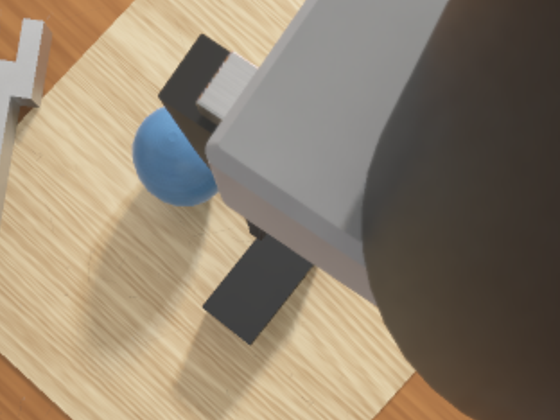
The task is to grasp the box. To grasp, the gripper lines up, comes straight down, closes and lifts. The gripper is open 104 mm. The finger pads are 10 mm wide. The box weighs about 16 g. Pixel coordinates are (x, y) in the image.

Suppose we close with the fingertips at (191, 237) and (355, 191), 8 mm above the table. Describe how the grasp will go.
A finger catches its edge, and pushes it aside.
